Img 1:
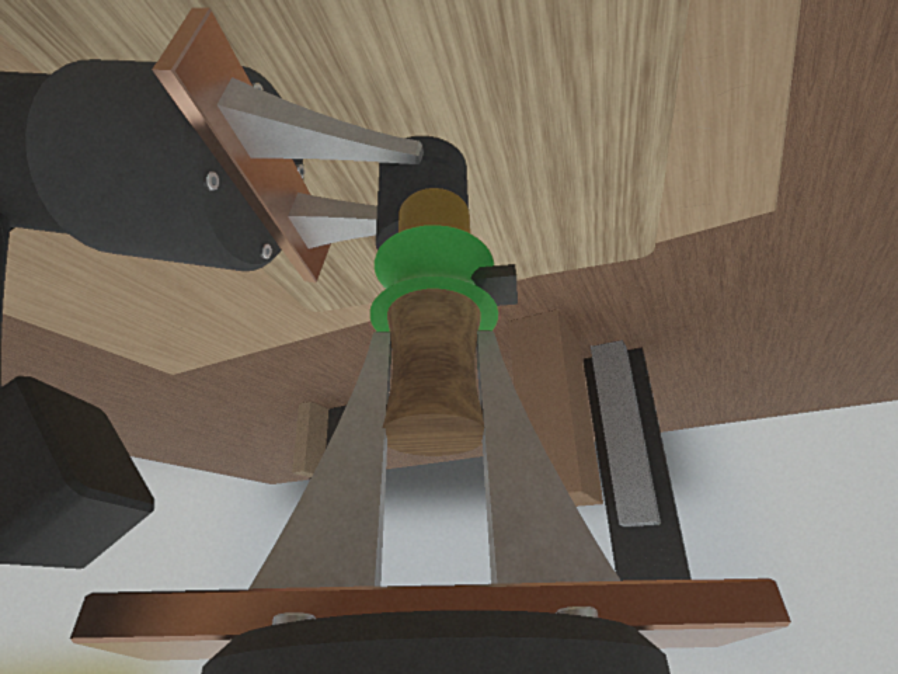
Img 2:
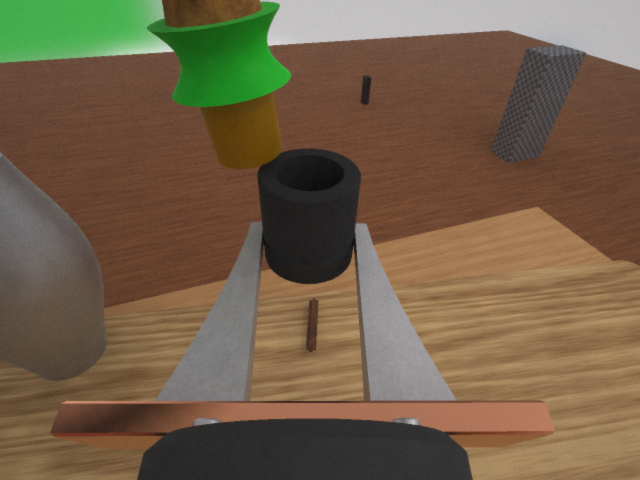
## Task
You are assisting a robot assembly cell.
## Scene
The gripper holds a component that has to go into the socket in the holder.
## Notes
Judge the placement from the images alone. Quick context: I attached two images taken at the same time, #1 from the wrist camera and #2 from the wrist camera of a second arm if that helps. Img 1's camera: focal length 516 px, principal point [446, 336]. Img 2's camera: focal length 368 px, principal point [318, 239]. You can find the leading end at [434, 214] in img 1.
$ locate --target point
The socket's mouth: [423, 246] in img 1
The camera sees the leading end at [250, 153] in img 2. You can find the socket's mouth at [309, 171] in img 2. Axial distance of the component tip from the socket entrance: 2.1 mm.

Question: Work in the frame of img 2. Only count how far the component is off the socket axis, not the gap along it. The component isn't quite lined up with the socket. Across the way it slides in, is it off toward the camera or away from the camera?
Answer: away
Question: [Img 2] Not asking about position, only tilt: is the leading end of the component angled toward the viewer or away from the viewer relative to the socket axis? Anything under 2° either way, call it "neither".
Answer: neither
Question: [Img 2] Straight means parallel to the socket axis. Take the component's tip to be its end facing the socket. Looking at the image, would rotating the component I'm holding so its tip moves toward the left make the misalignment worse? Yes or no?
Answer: No
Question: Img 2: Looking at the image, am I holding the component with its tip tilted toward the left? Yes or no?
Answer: No
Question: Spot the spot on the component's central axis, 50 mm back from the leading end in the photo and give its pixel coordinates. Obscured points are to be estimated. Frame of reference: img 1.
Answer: [433, 392]
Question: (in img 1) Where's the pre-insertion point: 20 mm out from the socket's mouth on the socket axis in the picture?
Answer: [423, 308]
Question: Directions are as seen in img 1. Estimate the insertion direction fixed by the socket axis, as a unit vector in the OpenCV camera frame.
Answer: [-0.02, -0.90, 0.43]
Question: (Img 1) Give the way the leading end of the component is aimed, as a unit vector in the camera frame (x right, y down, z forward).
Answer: [-0.01, -0.83, 0.55]
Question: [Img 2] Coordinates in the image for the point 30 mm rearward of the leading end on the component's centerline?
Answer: [217, 25]
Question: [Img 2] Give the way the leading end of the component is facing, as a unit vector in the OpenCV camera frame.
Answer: [0.11, 0.75, 0.65]
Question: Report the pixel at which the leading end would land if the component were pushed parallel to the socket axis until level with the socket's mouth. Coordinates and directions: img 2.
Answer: [250, 160]
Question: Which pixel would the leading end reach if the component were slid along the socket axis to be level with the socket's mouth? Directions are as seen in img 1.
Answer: [434, 207]
